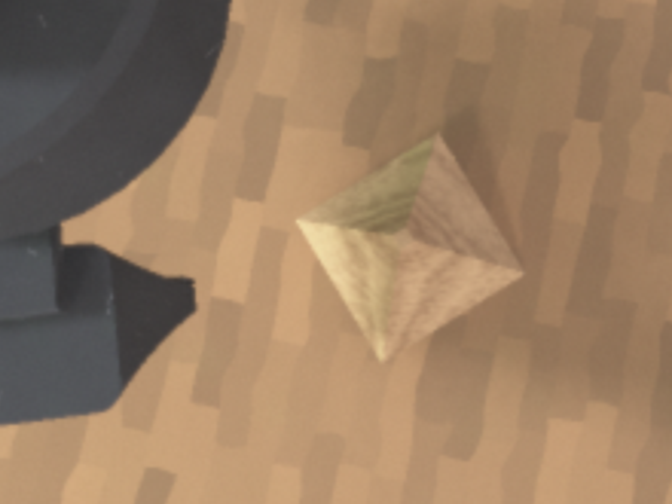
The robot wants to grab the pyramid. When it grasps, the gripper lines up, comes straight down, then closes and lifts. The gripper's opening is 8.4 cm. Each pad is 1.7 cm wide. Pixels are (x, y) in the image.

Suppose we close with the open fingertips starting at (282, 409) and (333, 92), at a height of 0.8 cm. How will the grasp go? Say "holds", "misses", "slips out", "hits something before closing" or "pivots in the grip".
slips out
